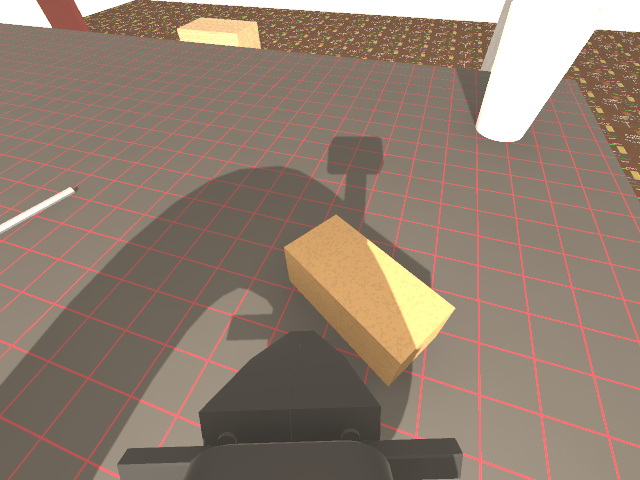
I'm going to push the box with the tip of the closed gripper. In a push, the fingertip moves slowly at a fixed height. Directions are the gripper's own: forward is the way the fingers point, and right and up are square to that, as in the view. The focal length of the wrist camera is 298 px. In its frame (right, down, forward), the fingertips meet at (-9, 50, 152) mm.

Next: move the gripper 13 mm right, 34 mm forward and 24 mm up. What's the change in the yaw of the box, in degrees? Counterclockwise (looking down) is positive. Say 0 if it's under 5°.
-21
